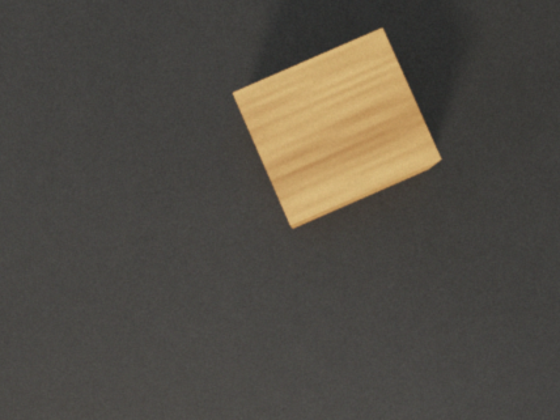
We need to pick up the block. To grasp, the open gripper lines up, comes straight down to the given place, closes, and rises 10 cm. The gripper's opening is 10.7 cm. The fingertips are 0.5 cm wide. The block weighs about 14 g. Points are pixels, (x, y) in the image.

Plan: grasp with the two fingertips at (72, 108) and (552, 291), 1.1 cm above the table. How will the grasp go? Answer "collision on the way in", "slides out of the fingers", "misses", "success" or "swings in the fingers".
slides out of the fingers
